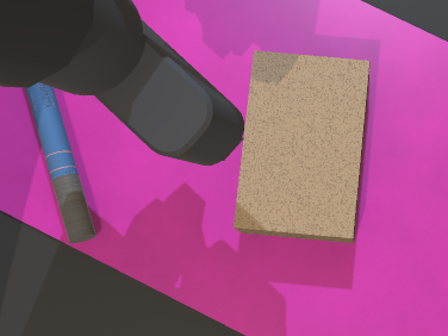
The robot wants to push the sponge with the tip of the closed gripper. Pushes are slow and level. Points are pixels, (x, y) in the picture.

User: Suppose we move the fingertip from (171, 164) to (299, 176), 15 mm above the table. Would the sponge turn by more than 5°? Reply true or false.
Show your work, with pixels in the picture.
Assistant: In the picture, it goes mostly right.
The center of mass is at (304, 148).
The push's line passes below the center of mass.
Pushing right, below the center of mass, turns it counterclockwise.
Answer: true
